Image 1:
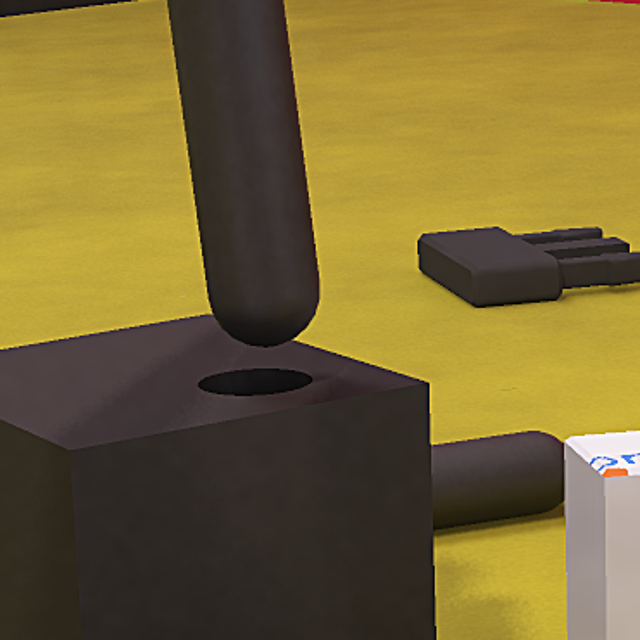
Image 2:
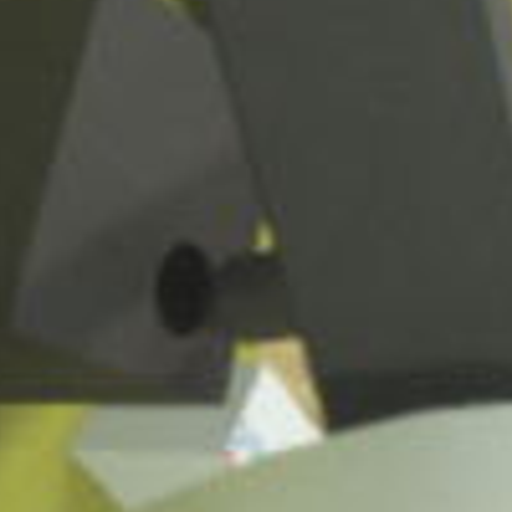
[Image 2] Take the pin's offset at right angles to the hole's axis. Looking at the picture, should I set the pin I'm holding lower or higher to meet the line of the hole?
higher
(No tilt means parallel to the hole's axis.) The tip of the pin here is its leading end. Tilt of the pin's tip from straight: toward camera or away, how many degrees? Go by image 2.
Away, 2°
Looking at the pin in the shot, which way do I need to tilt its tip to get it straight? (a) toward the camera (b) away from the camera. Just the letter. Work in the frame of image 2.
a
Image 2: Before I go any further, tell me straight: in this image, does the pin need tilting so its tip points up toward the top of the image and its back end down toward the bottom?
Yes
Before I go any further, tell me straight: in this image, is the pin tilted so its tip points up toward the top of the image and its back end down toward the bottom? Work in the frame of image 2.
No
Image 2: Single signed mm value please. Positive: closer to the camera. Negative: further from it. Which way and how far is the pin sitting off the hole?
-0.9
